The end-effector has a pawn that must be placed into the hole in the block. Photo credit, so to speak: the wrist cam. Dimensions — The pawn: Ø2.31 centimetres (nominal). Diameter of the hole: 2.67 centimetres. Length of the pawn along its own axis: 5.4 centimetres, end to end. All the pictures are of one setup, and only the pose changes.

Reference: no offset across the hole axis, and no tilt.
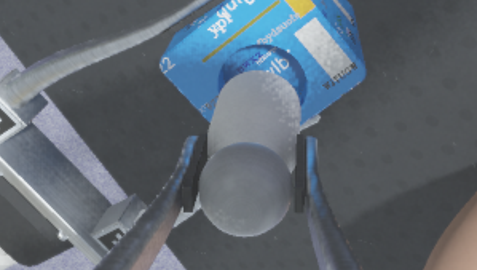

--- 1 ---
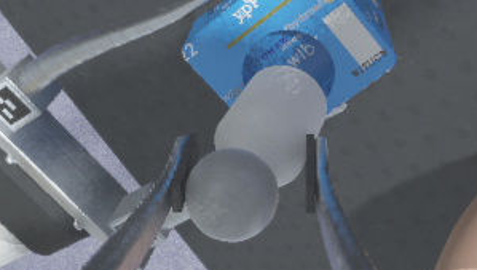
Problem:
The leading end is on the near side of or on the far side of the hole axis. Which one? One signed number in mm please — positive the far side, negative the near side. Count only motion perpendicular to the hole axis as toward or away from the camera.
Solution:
4

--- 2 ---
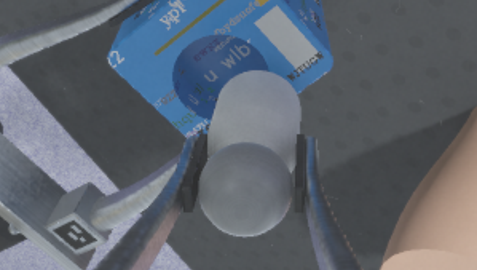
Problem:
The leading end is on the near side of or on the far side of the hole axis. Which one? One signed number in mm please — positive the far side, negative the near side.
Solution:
7

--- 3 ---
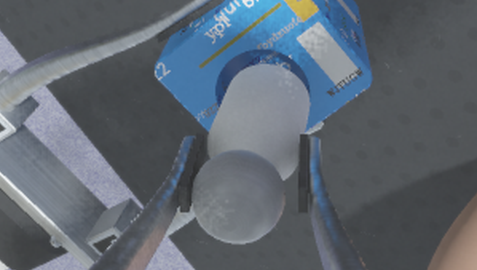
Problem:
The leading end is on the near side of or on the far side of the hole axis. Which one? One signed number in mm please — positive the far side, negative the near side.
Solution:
0

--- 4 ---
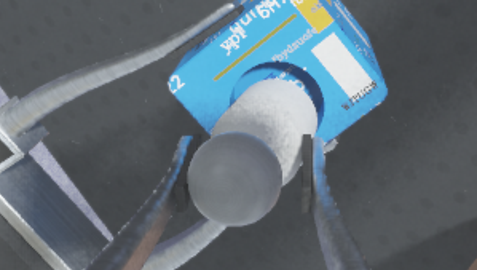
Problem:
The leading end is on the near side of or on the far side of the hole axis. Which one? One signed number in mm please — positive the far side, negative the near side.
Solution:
2
